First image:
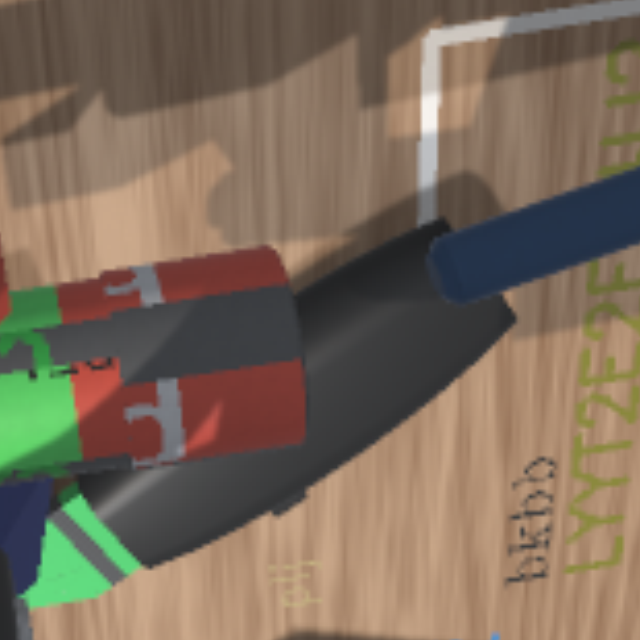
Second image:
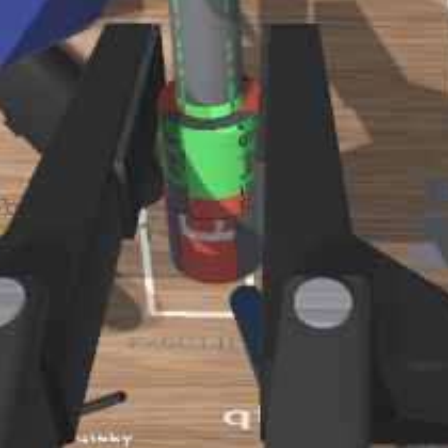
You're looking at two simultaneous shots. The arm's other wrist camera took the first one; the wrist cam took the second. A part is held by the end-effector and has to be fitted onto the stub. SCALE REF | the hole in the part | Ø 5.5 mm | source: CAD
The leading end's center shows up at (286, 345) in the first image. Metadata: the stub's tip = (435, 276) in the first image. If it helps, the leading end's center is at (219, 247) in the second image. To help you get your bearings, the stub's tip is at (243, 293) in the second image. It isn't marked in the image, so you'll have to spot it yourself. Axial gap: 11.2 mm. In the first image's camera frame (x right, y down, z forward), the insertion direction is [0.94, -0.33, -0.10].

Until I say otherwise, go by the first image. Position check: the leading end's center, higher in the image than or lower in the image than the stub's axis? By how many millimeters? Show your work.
Leading end at (286, 345), stub at (435, 276)
Gap along the axis ≈ 11.2 mm
Pushed straight on, it lands at (438, 292)
Its miss has a component of 15.5 px down in the image
Scale that way ≈ 14.29 px/mm
Offset = 15.5 / 14.29 = 1.1 mm
=> 1.1 mm lower
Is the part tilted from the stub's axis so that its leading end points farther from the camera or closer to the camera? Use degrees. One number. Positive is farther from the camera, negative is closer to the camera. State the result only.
2
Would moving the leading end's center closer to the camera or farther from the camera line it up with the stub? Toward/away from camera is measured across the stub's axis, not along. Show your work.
The first image: leading end at (286, 345), stub at (435, 276)
The second image: leading end at (219, 247), stub at (243, 293)
Let g be the gap along the axis, d the offset away from the first image's camera, and s the offset downward in the first image
s ≈ 1.1 mm
In the first image it looks 11.1 mm out along the axis: 0.98 g + 0.22 d = 11.1
In the second image it looks 7.4 mm out along the axis: 0.63 g + 0.74 d - 0.21 s = 7.4
Solving: g = 11.1 mm, d = 0.8 mm
=> Closer
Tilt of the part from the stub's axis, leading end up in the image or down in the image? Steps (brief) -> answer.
Leading end at (286, 345)
10 mm back along its center line: (147, 366)
If it were straight, that would be at (153, 391)
The difference has a component of 25.7 px up in the image
At about 13.99 px/mm, that's 25.7 / 13.99 = 1.8 mm
Its back end leans asin(1.8 / 10) = 10° that way, so its leading end points down in the image
=> Down
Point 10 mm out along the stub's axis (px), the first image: (298, 324)
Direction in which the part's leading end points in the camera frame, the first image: [0.99, -0.15, -0.08]
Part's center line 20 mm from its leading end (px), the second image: (212, 140)
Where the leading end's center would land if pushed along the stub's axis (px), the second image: (235, 295)
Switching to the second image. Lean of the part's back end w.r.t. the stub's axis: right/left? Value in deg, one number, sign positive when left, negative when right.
-11
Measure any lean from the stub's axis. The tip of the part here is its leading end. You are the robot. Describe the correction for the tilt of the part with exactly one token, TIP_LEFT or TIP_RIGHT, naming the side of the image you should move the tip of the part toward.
TIP_RIGHT
